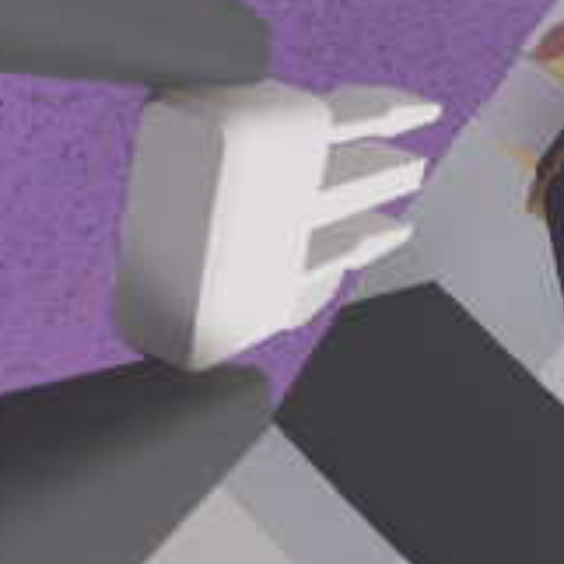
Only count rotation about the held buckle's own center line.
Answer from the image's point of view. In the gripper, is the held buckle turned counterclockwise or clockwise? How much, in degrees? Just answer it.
clockwise, 17 degrees
